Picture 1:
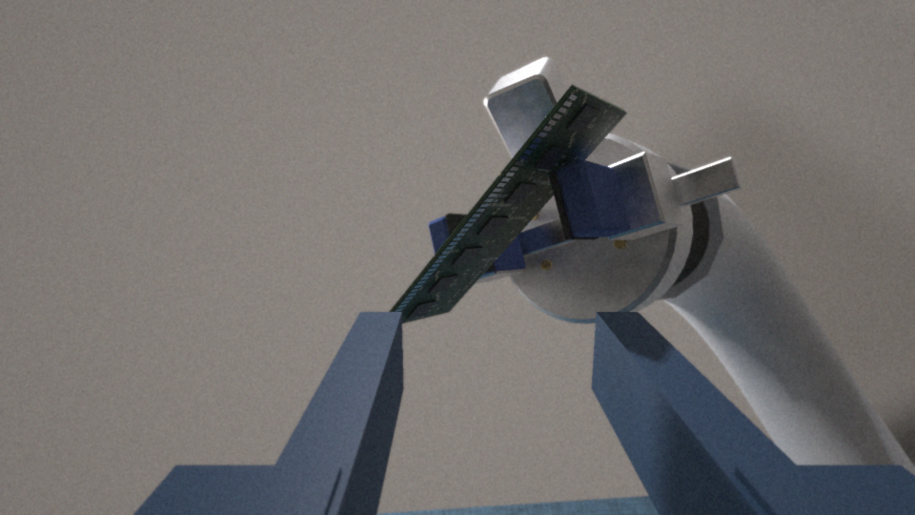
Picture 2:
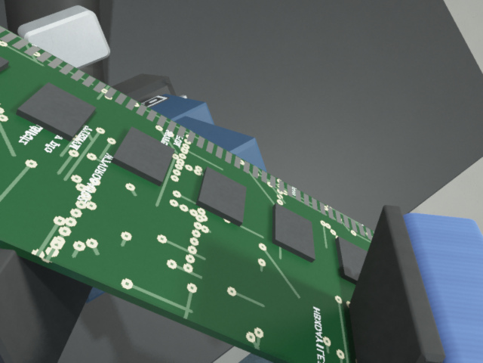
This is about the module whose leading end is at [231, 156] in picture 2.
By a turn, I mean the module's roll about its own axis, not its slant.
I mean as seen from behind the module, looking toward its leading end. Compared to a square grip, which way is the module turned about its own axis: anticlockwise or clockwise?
clockwise
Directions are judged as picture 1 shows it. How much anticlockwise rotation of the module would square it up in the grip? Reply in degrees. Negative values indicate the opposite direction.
-27
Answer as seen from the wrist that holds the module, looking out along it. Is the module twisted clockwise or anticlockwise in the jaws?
clockwise
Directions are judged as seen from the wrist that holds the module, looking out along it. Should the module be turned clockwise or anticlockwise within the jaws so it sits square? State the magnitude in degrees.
anticlockwise, 27°
